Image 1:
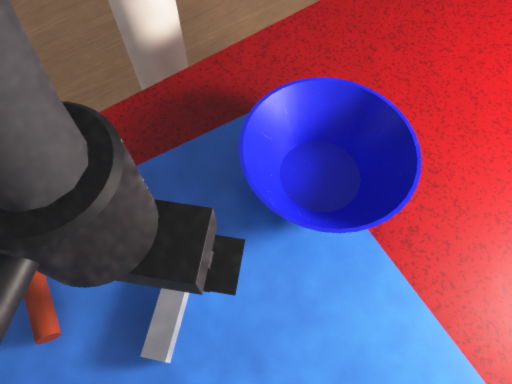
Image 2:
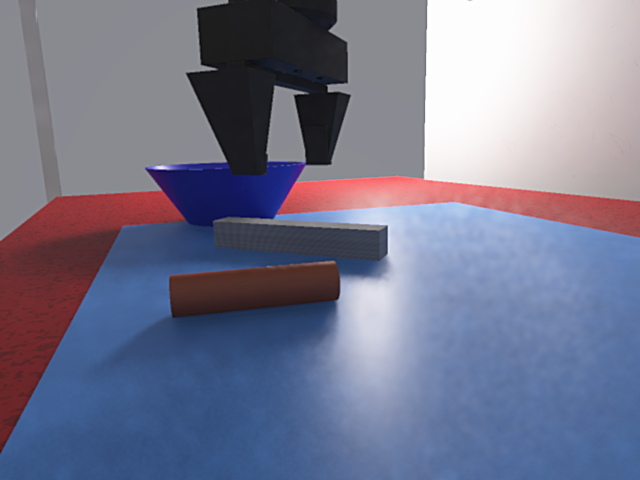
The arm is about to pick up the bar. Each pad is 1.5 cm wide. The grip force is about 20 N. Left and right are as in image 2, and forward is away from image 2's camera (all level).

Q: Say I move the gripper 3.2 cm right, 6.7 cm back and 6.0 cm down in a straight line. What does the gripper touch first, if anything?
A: The bar
